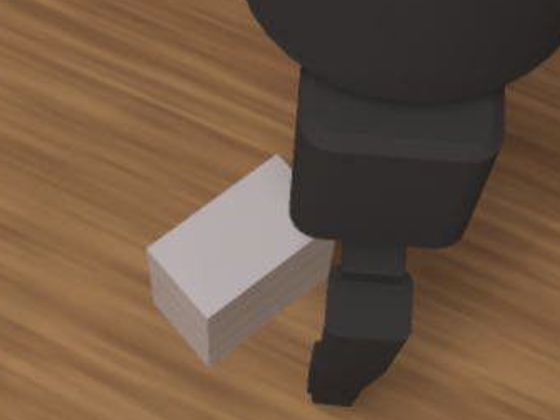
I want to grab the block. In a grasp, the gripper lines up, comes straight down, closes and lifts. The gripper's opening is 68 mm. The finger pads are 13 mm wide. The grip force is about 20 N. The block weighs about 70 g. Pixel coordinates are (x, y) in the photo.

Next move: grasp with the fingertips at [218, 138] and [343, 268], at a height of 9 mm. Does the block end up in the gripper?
No.
